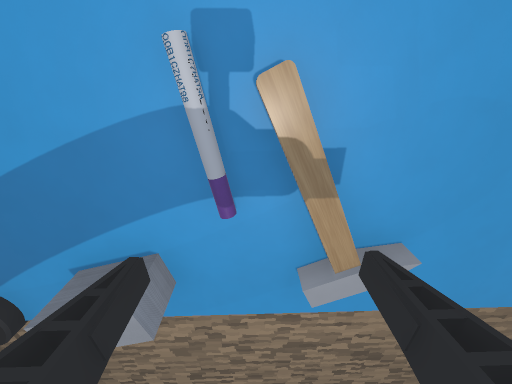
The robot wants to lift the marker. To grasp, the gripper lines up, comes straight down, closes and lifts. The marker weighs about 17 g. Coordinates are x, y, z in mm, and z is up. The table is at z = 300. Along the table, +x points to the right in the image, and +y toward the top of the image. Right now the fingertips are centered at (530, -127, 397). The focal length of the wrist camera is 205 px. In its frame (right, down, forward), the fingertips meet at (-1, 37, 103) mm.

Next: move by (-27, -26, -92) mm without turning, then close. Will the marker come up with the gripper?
Yes

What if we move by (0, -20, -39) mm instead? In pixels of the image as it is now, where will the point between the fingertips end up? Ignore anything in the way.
(254, 245)

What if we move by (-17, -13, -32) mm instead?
(229, 243)

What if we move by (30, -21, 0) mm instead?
(309, 293)

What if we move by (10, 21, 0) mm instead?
(276, 231)
